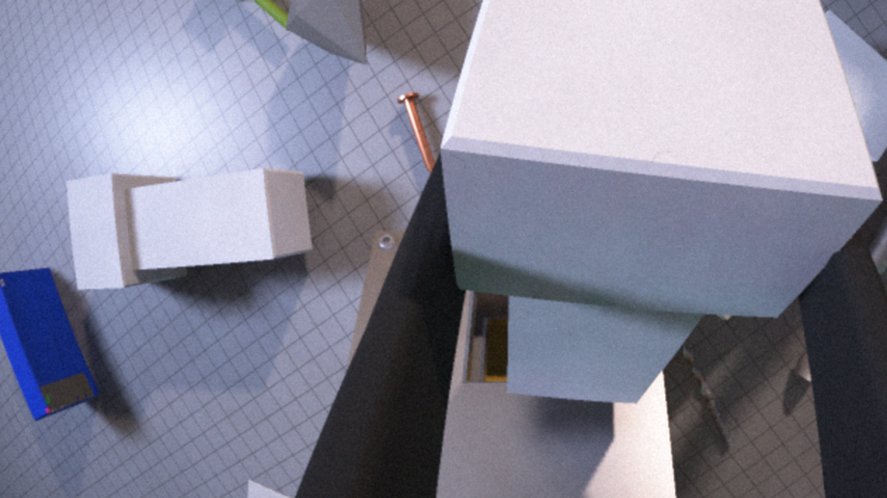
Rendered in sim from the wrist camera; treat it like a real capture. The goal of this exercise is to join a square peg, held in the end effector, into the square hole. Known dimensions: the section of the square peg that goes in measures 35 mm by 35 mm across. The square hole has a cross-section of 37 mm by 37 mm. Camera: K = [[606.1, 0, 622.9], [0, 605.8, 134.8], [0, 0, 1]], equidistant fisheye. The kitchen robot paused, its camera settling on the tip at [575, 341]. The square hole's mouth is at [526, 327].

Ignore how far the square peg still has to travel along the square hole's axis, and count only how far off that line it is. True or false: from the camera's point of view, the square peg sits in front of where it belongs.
True

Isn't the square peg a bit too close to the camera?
Yes

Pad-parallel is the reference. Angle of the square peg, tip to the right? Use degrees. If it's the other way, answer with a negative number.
-8.9

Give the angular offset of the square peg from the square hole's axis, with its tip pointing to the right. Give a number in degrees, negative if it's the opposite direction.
-7.3

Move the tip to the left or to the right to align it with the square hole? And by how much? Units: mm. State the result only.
13.9 mm left

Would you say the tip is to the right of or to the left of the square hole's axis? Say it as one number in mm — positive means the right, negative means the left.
+13.9

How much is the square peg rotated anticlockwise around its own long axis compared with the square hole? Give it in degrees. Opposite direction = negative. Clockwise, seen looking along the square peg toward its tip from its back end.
-4.0

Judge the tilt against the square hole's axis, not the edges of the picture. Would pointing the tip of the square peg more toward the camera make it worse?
No

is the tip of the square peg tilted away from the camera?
yes

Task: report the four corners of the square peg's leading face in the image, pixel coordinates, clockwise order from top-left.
[523, 283], [633, 295], [631, 400], [512, 390]

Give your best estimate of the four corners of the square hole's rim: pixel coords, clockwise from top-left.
[474, 280], [582, 278], [585, 379], [465, 379]

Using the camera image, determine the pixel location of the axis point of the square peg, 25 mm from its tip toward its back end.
[586, 306]

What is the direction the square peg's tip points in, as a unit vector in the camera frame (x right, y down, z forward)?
[-0.17, 0.64, 0.75]

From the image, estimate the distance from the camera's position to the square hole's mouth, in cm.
19.8 cm

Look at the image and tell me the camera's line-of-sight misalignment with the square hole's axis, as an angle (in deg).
28.9

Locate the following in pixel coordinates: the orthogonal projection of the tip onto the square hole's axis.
[519, 299]

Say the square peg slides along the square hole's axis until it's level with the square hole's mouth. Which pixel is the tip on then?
[578, 367]

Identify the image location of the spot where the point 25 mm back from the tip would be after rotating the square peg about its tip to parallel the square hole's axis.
[571, 296]
